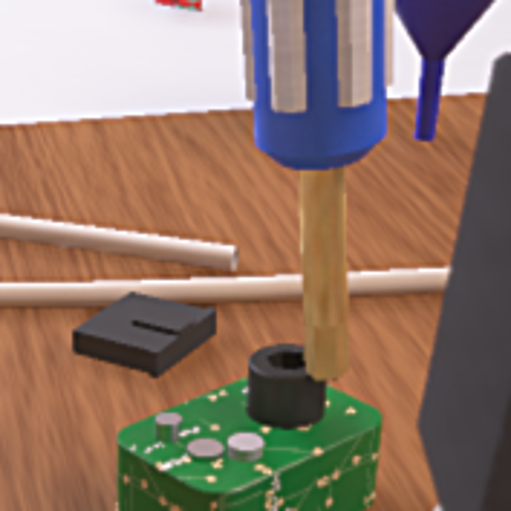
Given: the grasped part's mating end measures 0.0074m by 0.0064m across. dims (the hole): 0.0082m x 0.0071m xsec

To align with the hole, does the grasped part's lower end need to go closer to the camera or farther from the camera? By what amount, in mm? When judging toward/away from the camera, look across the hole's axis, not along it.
Farther, 5.1 mm

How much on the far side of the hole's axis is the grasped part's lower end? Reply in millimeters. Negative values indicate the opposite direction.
-5.1

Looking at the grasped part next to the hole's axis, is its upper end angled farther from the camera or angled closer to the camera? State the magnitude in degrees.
0°

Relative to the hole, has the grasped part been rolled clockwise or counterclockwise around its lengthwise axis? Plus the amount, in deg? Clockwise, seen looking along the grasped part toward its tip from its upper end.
Hard to tell from this view: somewhere between 13° clockwise and 19° counterclockwise. A closer look or another angle would help.

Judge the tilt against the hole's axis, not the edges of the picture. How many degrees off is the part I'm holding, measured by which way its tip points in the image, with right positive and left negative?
6°

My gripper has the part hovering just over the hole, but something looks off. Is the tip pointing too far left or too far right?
Too far right.
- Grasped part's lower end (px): (327, 372)
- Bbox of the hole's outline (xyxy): [266, 350, 310, 370]
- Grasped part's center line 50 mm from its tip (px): (318, 69)
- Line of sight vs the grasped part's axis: 64°

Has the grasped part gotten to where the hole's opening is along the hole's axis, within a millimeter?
Yes
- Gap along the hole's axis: 0.4 mm
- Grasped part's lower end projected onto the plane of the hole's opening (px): (327, 375)
